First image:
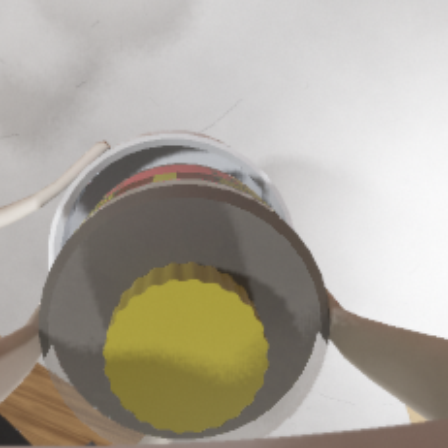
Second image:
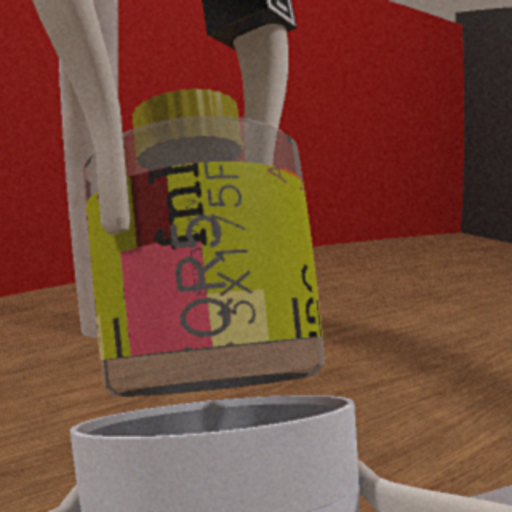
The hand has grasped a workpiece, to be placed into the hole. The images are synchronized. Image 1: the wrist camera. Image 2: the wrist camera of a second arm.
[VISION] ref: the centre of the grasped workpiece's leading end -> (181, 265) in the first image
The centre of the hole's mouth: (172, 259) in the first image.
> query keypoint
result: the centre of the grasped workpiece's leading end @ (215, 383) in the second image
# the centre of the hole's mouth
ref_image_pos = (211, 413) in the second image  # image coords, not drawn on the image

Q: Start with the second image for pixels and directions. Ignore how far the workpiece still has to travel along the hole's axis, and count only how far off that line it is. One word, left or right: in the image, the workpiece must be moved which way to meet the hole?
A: left

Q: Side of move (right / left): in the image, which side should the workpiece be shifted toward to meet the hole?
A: Left

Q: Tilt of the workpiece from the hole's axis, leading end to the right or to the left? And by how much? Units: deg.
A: 0.3° right

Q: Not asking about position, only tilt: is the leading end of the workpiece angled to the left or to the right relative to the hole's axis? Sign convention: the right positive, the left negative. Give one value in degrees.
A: +0.3

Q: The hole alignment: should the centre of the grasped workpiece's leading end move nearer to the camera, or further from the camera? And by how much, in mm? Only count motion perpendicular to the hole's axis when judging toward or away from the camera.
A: 2 mm nearer

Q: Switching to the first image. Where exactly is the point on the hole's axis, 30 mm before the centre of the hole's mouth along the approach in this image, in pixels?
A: (172, 289)

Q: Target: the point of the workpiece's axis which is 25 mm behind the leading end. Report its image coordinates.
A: (182, 290)

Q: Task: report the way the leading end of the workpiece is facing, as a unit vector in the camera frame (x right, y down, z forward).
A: [0.03, -0.12, 0.99]

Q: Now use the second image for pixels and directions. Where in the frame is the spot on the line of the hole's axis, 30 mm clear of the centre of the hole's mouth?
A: (198, 283)

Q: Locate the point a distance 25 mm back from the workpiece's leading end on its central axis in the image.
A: (203, 277)

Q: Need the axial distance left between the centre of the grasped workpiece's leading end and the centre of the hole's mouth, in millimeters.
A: 7

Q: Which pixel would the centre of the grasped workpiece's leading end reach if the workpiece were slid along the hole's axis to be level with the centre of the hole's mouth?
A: (218, 411)

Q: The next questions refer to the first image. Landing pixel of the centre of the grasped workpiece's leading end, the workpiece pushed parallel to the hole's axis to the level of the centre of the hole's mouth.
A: (181, 259)
